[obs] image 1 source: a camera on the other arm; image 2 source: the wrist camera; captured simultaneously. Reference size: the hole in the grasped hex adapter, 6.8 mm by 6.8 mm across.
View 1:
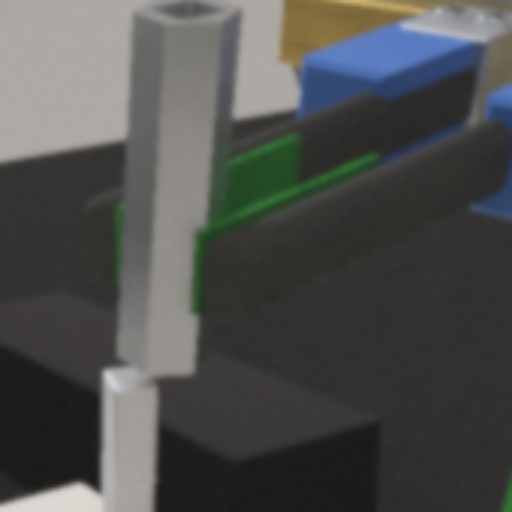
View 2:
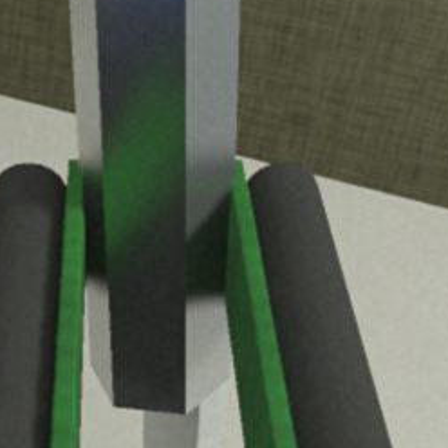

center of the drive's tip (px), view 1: x=130, y=375
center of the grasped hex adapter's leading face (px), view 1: x=164, y=356
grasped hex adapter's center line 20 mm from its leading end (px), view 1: x=173, y=224
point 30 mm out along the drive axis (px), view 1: x=136, y=171
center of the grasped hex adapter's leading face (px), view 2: x=159, y=373
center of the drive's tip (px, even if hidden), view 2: x=185, y=369
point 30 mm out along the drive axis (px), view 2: x=197, y=94
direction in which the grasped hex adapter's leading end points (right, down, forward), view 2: [0.03, 0.83, 0.56]
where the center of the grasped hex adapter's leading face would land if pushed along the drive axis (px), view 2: x=158, y=395
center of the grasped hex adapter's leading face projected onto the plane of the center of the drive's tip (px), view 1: x=163, y=373

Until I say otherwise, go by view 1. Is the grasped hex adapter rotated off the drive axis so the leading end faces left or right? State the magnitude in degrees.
left, 1°

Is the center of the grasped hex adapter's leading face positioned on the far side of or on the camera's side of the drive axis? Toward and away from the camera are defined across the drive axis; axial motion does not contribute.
far side

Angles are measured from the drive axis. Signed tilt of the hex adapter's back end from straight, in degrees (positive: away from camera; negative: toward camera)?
-2°

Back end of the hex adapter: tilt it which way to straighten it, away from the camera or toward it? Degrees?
Away from the camera, 2°

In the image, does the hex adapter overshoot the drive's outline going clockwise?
No.

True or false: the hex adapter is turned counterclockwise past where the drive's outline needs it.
True
